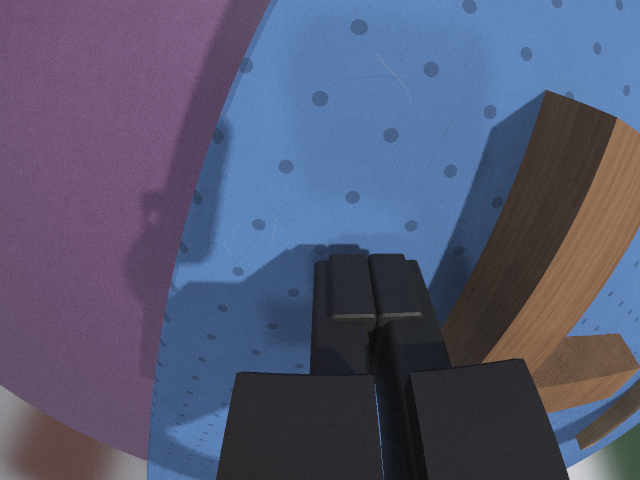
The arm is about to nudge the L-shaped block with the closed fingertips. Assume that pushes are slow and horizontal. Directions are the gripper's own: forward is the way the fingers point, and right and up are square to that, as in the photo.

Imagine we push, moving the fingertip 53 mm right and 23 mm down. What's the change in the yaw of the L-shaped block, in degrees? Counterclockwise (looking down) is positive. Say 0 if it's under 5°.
0

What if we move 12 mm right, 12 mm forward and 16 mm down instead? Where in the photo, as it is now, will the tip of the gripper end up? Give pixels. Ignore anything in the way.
[393, 302]

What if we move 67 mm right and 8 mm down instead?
[552, 299]

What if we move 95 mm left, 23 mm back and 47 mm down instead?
[107, 408]
